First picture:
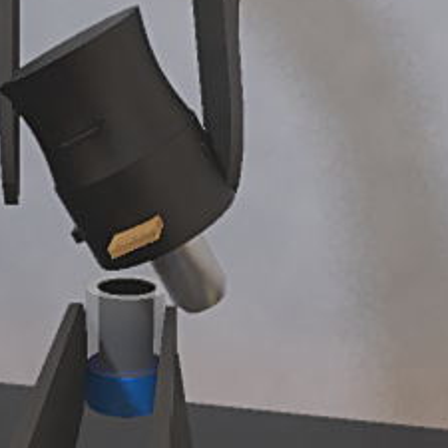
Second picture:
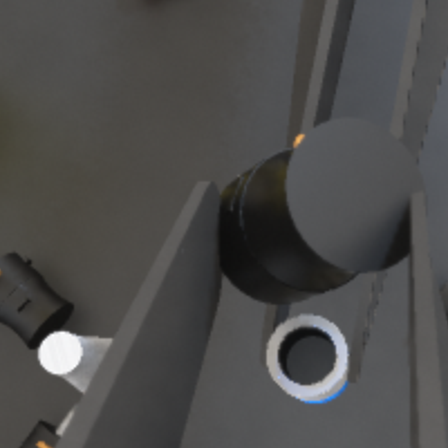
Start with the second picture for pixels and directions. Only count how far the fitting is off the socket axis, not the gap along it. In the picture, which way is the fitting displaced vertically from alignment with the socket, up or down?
Up
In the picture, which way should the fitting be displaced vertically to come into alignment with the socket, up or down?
Down
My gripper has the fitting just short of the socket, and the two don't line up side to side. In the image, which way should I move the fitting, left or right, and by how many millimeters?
Right, 11.9 mm
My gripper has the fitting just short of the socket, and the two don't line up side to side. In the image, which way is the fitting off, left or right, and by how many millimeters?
Left, 11.9 mm
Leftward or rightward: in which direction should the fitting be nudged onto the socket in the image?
Rightward
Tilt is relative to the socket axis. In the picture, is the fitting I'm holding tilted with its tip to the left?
Yes
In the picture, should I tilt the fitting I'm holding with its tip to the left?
No
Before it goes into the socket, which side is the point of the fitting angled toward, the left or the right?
It's angled toward the left.
